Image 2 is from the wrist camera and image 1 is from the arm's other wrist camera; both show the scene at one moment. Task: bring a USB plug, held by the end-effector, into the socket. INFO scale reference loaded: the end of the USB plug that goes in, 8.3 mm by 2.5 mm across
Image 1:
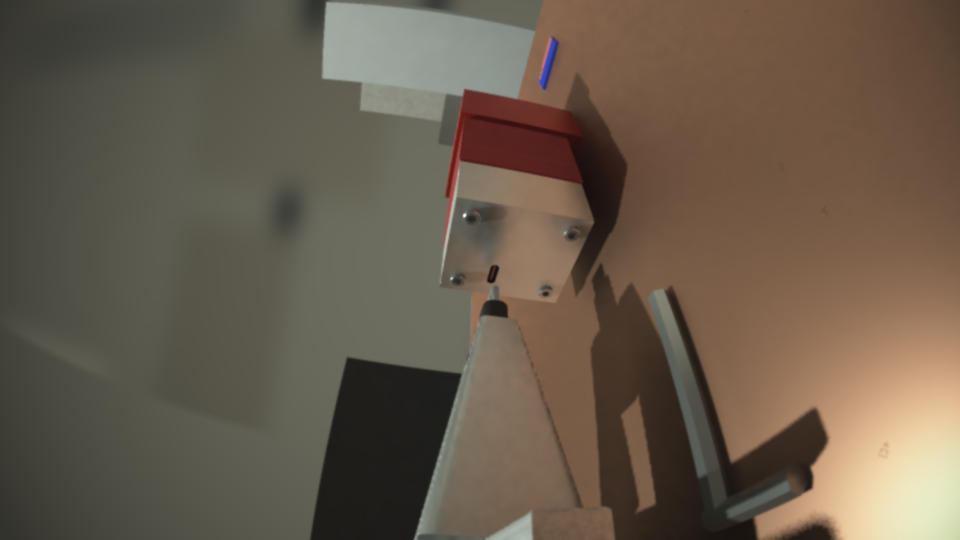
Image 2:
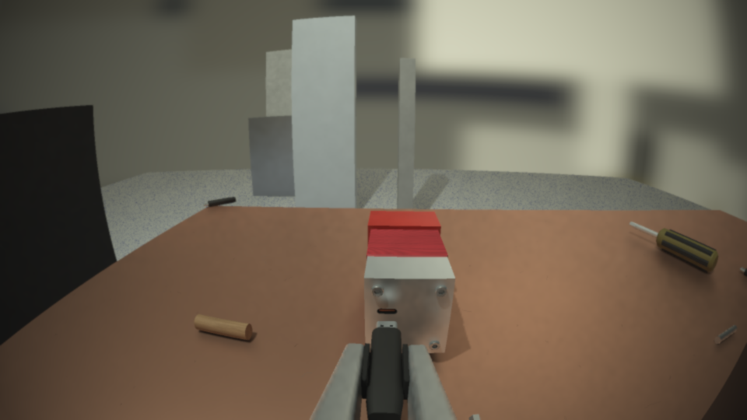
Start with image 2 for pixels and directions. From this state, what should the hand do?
It's lined up and straight, so push it straight in.
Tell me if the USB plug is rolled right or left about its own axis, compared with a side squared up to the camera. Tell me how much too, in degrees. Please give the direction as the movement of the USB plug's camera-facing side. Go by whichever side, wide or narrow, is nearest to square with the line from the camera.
0°
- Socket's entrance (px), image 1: [492, 274]
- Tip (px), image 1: [493, 293]
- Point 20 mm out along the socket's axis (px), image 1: [493, 322]
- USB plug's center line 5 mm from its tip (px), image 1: [493, 305]
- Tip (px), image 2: [386, 323]
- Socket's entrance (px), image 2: [387, 311]
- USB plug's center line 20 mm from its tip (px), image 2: [385, 356]
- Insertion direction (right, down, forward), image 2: [0.04, -0.27, 0.96]
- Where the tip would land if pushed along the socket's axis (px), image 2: [387, 311]
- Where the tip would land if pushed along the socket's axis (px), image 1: [492, 274]
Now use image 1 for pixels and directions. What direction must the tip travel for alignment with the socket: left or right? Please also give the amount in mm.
0.1 mm right
